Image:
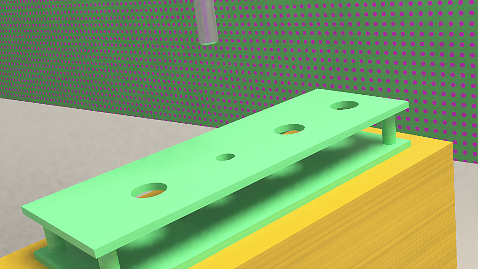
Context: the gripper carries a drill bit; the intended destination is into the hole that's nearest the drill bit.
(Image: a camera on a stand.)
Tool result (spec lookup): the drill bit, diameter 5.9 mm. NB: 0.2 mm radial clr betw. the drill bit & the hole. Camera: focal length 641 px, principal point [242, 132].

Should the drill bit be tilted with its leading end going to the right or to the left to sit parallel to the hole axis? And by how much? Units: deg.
right, 2°

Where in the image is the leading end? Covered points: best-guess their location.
[208, 43]

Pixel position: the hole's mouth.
[225, 157]

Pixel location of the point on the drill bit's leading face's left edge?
[201, 44]

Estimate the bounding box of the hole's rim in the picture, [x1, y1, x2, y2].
[215, 153, 234, 160]

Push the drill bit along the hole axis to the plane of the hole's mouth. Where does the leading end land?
[226, 155]
